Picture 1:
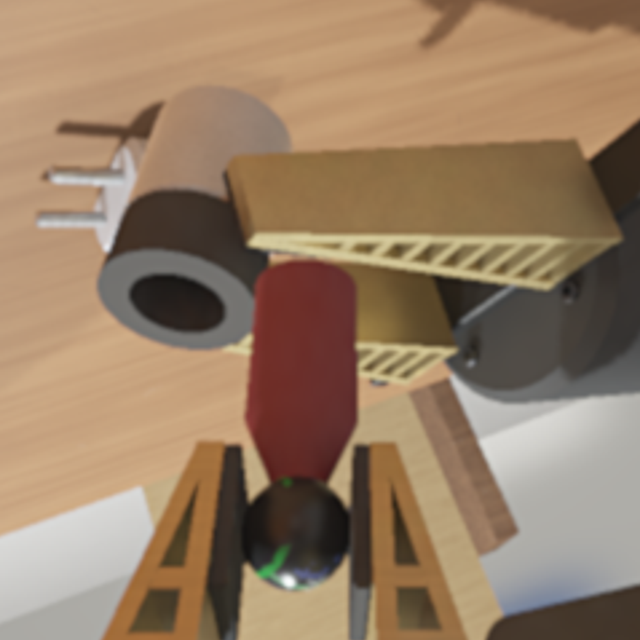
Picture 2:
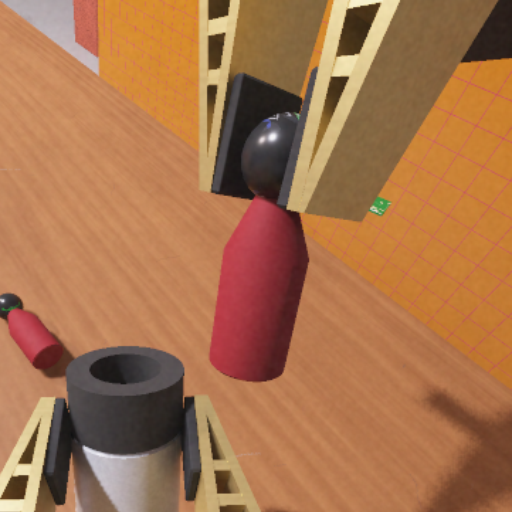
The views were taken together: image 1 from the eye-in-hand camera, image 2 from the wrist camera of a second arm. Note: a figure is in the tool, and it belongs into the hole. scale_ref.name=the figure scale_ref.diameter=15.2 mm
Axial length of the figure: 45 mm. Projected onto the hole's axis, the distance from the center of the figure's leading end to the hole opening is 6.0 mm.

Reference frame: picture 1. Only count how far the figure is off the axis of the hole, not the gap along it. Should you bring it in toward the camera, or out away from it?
Out away from it
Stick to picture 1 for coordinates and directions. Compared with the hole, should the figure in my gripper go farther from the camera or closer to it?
It should go farther from the camera.
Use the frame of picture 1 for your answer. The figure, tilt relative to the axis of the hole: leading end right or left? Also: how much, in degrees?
Left, 6 degrees
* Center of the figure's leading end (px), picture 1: (307, 289)
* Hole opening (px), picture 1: (178, 304)
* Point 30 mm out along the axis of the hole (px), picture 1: (130, 464)
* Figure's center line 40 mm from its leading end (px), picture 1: (296, 547)
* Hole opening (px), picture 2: (125, 367)
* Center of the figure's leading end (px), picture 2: (245, 363)
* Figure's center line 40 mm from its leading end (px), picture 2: (285, 147)
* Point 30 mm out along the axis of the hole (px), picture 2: (123, 233)
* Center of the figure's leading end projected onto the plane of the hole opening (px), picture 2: (243, 390)
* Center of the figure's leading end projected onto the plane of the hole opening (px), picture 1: (312, 259)
